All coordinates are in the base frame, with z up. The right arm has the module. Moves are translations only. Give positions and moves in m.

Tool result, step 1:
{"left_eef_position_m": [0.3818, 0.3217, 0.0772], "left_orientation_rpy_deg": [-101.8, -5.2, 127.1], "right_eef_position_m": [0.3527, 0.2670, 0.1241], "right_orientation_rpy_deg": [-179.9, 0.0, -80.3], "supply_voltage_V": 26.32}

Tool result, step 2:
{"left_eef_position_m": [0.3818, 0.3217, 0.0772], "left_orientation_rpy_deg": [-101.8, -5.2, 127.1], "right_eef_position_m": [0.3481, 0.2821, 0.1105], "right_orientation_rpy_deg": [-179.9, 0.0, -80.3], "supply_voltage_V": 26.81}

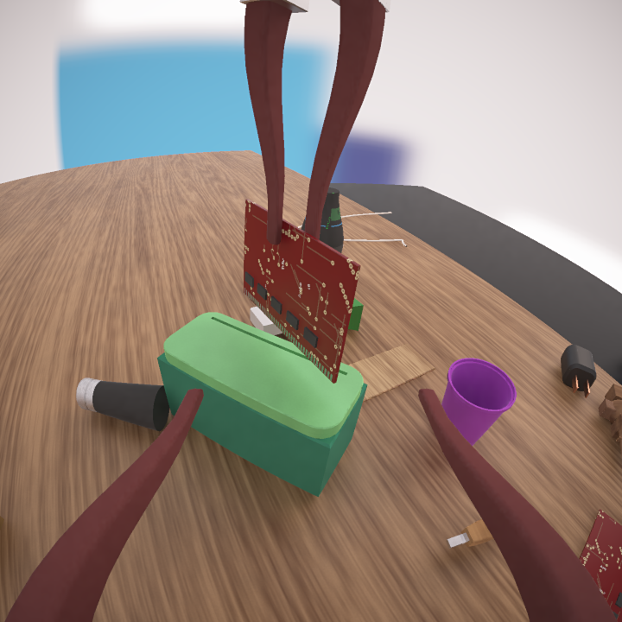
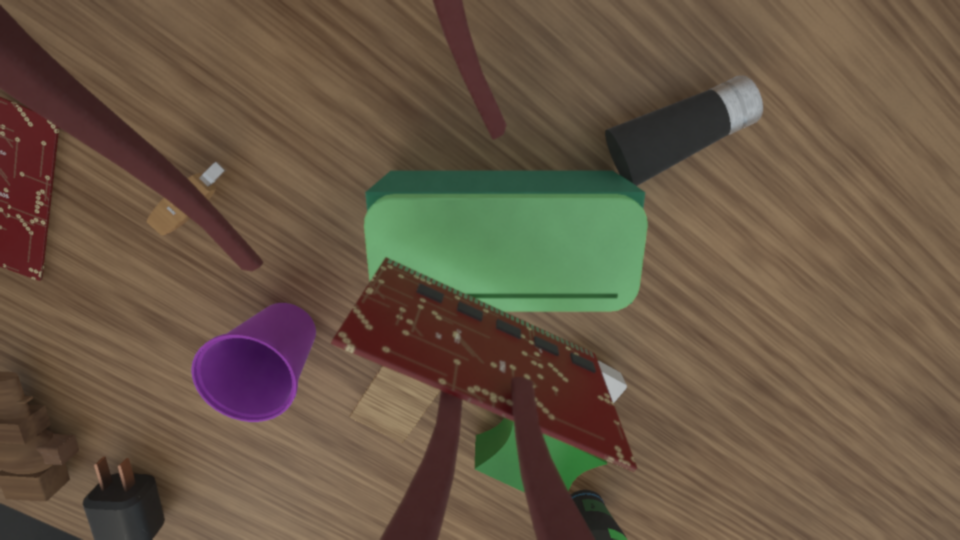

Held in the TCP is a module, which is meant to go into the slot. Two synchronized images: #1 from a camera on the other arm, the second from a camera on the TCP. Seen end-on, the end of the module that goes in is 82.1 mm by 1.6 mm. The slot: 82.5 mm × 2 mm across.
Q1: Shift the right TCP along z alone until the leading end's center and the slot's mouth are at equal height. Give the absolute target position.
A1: [0.3481, 0.2821, 0.1003]
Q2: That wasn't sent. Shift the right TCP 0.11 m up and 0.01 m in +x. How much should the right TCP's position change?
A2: [0.0100, 0.0000, 0.1100]
